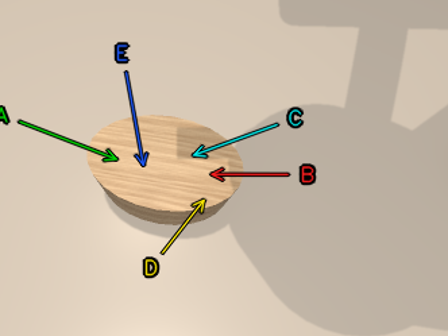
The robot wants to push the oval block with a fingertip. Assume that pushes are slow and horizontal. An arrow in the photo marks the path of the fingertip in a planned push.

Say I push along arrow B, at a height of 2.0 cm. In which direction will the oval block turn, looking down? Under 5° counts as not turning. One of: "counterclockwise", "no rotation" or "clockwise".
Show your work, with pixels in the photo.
The push goes from [288, 174] to [211, 174].
In the photo, it goes mostly left.
The center of mass is at [165, 175].
The push's line passes through the center of mass.
Pushing left, through the center of mass, slides it with almost no turn.
Answer: no rotation
